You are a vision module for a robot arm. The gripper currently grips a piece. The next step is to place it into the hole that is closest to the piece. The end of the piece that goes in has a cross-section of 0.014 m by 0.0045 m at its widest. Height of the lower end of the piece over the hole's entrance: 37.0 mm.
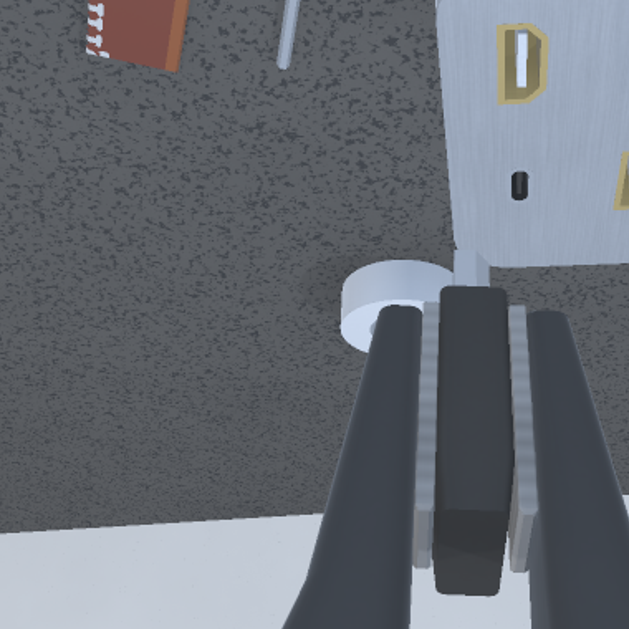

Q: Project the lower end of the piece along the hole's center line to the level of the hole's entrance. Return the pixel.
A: (464, 77)

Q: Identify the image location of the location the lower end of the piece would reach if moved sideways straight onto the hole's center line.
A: (535, 279)

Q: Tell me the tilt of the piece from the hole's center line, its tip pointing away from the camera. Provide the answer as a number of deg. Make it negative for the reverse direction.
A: 17

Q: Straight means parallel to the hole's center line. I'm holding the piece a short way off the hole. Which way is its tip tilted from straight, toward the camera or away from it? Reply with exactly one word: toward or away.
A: away

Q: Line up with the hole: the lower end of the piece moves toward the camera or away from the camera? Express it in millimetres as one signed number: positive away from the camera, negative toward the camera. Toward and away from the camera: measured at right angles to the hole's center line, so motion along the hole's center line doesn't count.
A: -1.8

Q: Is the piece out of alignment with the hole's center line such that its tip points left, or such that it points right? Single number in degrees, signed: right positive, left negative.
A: 0

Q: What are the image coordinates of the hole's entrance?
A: (522, 65)

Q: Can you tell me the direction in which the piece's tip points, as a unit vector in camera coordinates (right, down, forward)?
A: [0.04, -0.68, 0.73]

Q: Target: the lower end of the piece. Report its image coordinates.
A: (469, 289)

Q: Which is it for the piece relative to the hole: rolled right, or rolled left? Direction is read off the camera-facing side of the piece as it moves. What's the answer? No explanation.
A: right

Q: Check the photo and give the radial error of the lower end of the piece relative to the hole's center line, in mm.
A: 8.9 mm
